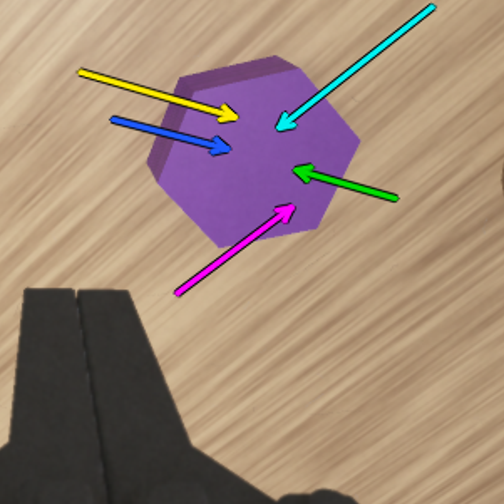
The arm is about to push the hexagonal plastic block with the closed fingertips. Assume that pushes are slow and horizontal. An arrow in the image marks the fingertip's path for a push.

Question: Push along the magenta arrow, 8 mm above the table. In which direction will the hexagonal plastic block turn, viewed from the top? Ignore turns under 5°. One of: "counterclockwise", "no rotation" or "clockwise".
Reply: counterclockwise
